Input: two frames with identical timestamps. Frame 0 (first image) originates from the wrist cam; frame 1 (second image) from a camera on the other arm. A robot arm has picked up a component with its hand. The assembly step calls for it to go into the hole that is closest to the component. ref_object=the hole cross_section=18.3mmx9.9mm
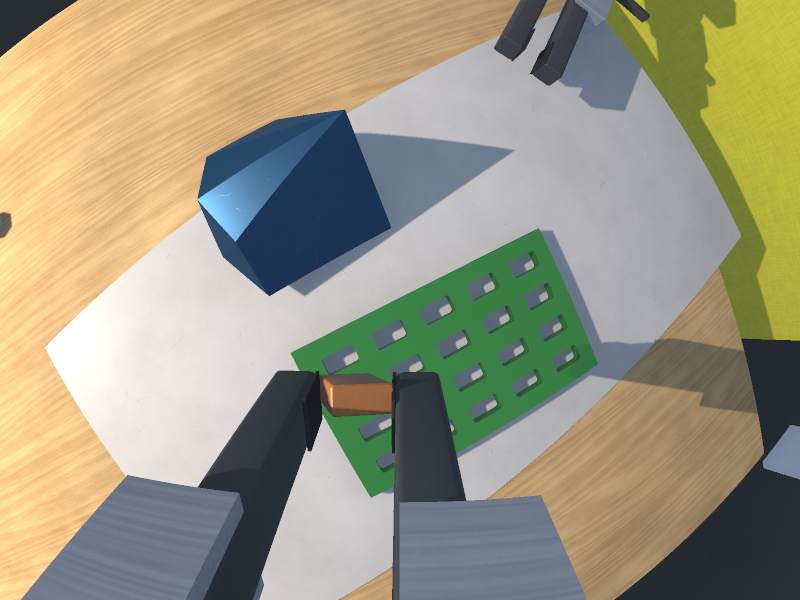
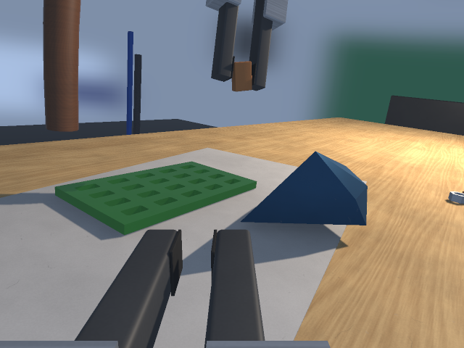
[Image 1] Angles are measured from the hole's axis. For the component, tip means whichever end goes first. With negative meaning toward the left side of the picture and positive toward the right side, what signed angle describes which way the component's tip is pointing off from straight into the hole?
-10°
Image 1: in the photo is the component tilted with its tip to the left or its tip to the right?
left
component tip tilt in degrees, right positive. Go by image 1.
-10
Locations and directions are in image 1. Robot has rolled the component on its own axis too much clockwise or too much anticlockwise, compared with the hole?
clockwise
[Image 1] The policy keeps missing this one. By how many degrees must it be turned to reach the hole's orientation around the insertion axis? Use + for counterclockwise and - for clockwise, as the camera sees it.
27°
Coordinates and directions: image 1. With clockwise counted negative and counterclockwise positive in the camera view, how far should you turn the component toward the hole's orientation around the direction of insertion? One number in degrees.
+27°
